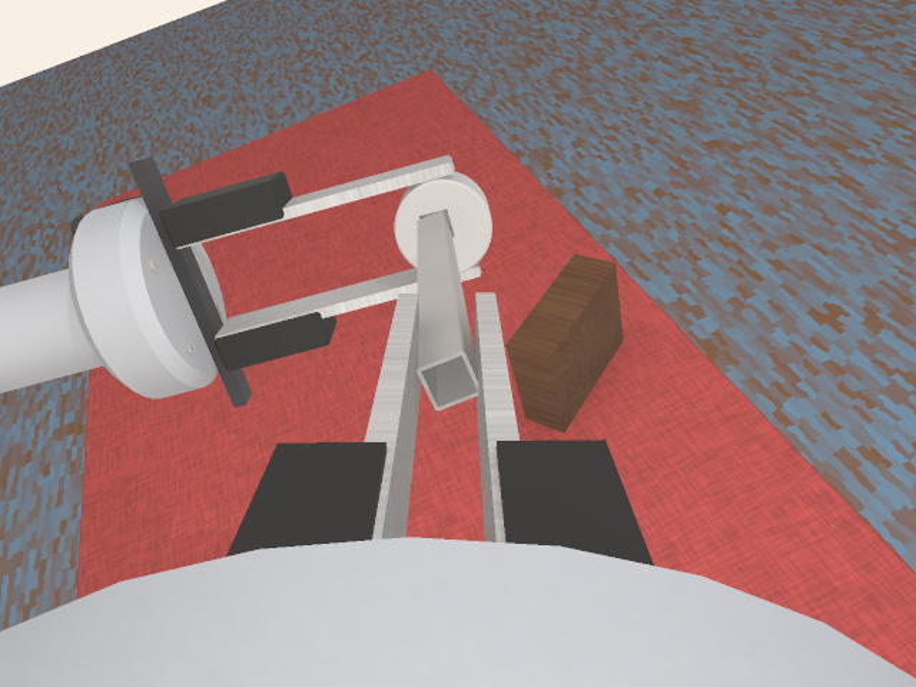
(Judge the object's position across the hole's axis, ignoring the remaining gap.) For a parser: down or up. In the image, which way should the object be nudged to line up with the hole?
down
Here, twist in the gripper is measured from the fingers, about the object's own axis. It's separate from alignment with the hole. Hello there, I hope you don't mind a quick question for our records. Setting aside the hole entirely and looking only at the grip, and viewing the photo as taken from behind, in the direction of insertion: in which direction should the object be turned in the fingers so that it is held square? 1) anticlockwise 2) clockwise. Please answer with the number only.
2
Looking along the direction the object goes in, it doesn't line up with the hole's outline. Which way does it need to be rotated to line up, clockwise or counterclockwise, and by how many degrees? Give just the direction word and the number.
clockwise 7
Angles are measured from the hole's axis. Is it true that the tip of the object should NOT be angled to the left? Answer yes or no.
yes
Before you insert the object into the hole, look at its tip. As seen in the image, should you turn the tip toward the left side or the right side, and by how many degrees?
The right side, 3 degrees
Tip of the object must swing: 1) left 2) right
2
